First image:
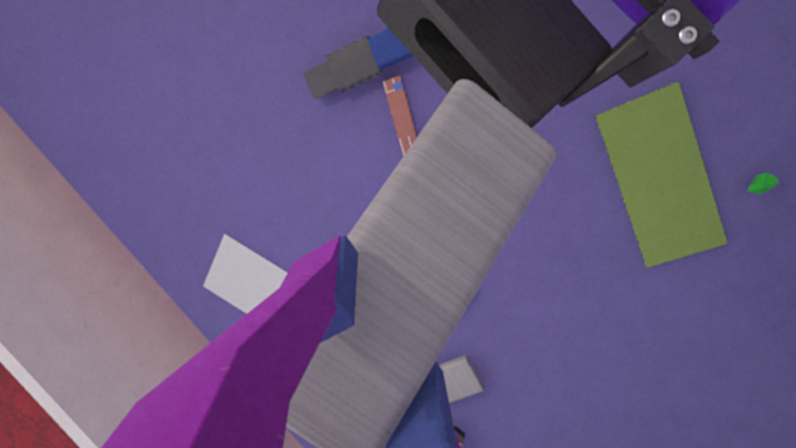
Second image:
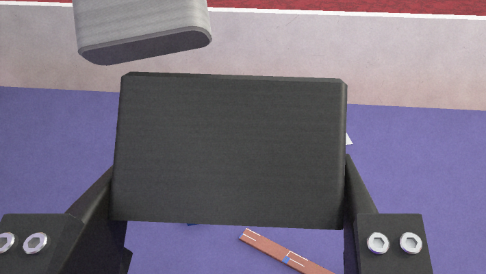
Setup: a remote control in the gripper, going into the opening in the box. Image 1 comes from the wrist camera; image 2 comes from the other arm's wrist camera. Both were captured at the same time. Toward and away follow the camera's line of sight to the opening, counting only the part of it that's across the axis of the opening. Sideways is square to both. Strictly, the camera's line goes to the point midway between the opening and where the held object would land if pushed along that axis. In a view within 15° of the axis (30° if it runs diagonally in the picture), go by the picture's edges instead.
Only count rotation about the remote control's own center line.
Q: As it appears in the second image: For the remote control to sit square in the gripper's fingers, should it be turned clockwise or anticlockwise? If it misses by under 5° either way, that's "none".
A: anticlockwise

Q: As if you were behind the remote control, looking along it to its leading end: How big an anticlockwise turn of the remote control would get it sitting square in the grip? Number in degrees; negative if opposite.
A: -22

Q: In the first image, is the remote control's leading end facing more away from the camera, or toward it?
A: away

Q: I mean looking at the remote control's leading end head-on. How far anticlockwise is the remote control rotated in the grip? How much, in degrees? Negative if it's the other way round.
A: -22
